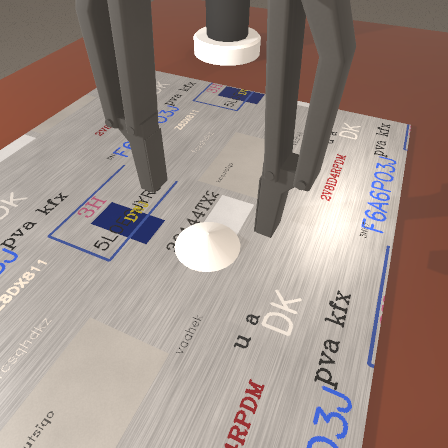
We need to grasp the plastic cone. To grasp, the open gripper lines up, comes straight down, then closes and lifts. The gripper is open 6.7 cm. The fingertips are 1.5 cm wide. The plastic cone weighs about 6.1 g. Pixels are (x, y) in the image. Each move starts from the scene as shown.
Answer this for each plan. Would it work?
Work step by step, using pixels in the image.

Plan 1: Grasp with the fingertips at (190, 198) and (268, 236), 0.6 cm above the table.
Way in: clear.
Between the pads: nothing. They close 0.4 cm short of it.
Answer: No.

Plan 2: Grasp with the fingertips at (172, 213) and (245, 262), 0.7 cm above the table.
Way in: clear.
The fingers overlap it by 0.5 cm from their tips.
They meet a corner or a slope.
That's too steep for friction to hold.
Answer: No.
